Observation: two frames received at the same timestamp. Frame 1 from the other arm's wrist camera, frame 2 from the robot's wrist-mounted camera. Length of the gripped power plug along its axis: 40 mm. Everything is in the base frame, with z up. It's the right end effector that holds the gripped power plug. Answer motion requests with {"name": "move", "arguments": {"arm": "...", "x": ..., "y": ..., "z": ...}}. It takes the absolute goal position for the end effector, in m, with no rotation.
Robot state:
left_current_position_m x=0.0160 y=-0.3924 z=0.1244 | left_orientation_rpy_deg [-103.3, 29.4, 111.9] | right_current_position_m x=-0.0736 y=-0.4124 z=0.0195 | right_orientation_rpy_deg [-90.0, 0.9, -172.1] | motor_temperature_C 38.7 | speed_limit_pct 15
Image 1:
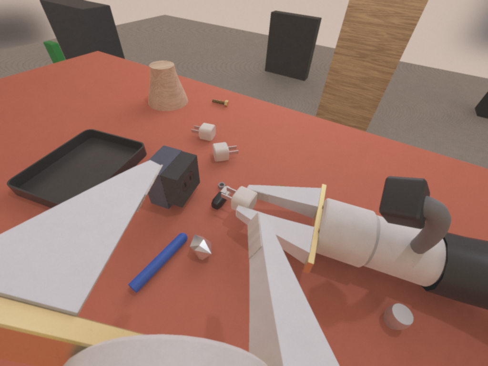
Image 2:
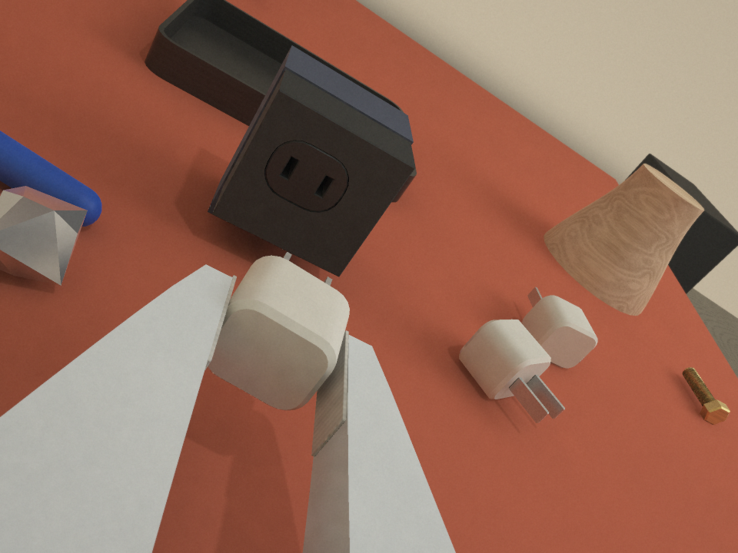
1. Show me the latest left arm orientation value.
[-103.3, 29.4, 111.9]
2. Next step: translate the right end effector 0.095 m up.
{"name": "move", "arguments": {"arm": "right", "x": -0.0736, "y": -0.4124, "z": 0.1145}}
